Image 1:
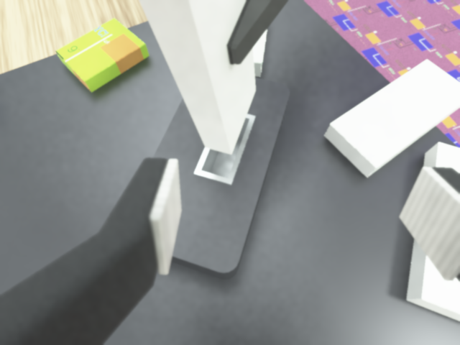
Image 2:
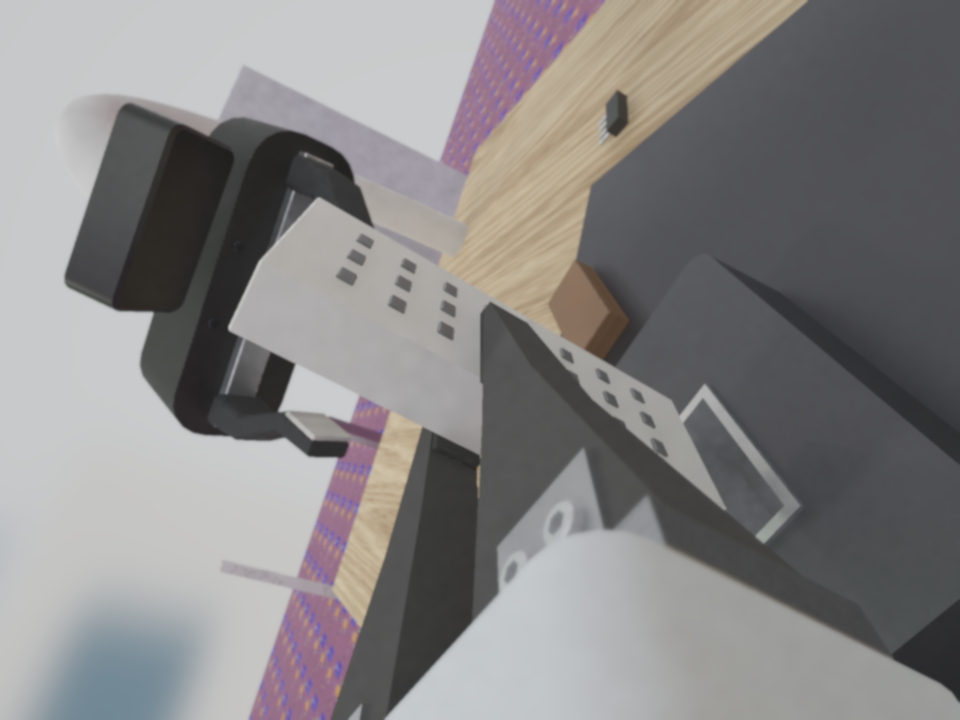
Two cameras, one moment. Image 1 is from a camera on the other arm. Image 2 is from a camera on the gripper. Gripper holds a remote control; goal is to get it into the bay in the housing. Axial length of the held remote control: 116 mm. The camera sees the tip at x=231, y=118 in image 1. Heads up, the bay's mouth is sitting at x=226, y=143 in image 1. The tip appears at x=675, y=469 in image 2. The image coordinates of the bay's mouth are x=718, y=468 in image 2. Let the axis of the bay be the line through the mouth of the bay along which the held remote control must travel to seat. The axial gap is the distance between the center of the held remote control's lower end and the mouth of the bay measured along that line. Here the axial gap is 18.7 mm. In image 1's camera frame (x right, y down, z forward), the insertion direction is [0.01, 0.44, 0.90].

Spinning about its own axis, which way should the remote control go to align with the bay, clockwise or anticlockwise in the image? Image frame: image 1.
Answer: It should go anticlockwise.
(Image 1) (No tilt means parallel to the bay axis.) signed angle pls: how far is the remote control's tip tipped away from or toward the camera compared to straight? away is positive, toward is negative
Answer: +5°
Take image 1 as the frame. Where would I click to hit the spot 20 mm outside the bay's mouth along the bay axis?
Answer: x=225, y=126
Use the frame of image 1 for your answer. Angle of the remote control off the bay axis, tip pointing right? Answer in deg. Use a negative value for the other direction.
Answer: 6
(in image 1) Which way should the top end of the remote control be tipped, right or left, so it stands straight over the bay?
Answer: It should be tipped right.
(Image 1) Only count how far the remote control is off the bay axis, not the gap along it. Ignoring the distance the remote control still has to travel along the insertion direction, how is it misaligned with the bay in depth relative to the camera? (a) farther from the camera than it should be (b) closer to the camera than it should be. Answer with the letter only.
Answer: a
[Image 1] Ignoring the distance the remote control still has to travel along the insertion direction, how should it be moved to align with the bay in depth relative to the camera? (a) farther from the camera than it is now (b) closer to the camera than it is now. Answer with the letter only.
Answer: b
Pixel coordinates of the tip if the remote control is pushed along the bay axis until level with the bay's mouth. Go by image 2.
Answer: x=727, y=488
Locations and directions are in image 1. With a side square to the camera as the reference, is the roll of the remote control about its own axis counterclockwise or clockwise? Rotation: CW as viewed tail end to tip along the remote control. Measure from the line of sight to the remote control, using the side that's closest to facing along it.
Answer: clockwise
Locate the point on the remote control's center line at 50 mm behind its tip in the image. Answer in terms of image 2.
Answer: x=523, y=387
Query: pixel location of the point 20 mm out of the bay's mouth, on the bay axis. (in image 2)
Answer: x=665, y=447
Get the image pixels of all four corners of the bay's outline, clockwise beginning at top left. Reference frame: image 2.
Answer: x=702, y=397, x=784, y=505, x=738, y=554, x=669, y=440
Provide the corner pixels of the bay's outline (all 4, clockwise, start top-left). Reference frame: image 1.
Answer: x=224, y=112, x=249, y=118, x=227, y=178, x=200, y=170
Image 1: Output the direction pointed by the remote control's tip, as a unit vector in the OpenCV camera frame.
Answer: [0.12, 0.36, 0.93]
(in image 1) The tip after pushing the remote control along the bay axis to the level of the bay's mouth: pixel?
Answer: x=231, y=135
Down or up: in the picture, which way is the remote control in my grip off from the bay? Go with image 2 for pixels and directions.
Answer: down
